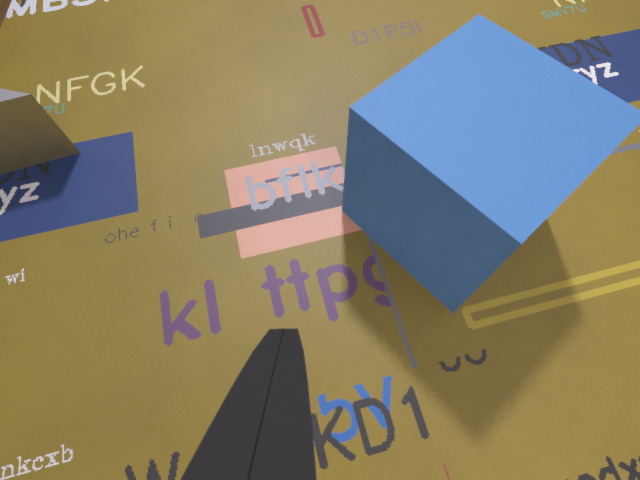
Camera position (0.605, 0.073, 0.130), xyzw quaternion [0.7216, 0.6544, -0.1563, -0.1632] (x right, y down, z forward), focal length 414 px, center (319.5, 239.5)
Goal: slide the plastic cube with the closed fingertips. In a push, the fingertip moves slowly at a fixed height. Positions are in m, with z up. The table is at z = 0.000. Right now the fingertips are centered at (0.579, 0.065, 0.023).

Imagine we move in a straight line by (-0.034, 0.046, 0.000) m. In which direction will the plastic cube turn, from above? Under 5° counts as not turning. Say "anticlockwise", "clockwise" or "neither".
neither

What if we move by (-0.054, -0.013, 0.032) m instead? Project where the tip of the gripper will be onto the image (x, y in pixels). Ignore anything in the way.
(205, 91)

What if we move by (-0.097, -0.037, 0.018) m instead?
(146, 32)

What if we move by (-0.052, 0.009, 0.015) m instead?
(300, 136)

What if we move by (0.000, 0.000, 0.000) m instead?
(285, 334)

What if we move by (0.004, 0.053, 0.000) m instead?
(490, 331)
